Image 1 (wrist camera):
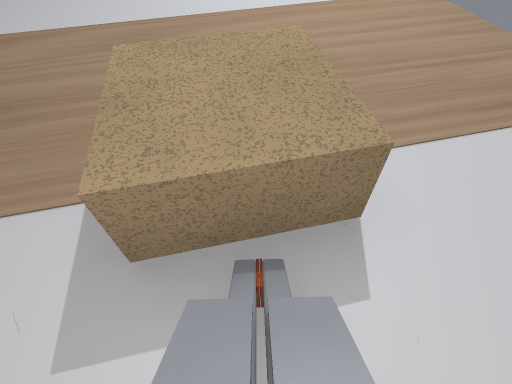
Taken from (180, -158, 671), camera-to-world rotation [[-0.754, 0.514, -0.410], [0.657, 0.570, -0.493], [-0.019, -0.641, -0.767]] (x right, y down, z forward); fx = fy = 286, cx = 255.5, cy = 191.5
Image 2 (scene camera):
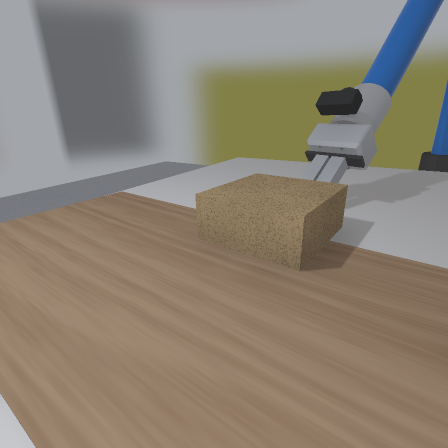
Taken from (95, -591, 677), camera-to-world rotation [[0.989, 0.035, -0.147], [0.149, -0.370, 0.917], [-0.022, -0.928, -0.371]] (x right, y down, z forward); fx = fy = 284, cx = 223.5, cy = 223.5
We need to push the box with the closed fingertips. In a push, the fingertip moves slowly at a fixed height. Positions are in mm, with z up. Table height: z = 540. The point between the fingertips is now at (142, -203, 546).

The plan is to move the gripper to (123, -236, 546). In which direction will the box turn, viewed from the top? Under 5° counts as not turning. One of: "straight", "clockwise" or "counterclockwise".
straight

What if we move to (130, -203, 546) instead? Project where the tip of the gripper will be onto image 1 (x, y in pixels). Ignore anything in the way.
(277, 252)

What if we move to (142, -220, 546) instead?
(236, 243)
